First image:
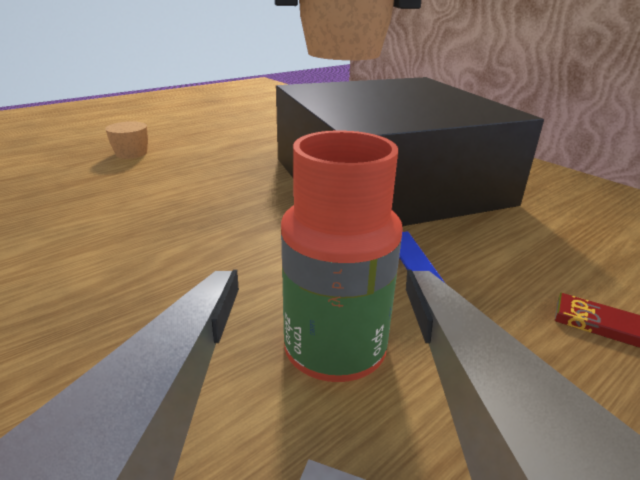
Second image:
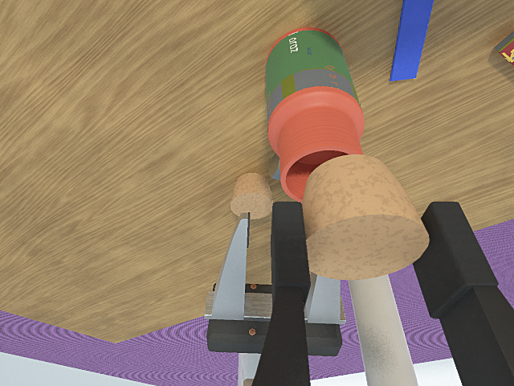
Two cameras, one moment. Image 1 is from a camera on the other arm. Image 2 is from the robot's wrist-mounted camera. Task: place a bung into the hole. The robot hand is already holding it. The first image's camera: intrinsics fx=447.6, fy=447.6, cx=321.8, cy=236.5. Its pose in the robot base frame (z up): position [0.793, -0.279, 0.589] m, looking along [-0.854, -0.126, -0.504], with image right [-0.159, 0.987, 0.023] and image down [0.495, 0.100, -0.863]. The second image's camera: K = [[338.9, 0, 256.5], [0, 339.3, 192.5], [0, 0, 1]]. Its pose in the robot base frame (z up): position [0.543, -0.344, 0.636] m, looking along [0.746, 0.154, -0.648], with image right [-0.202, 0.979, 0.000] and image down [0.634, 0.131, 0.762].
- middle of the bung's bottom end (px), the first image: (343, 54)
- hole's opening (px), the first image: (345, 146)
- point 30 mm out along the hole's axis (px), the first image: (350, 54)
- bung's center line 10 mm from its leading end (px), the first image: (345, 24)
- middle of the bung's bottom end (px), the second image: (346, 184)
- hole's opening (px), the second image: (323, 178)
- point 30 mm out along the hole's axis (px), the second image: (333, 237)
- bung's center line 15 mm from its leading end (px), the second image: (355, 223)
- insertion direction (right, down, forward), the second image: [0.00, -0.76, 0.65]
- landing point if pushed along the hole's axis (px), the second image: (334, 131)
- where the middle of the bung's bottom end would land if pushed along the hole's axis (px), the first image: (340, 125)
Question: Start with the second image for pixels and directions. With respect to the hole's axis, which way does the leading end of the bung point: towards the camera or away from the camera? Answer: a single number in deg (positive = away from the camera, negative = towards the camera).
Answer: 0
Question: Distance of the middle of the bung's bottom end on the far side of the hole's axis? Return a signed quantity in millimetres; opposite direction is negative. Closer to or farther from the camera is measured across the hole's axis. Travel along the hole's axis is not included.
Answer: -24.4
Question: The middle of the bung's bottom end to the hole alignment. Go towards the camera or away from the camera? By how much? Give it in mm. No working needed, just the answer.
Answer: 24.4 mm away
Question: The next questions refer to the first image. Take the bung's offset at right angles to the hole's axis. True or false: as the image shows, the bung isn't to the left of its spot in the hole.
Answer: False
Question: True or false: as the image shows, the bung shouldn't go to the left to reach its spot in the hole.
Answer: True
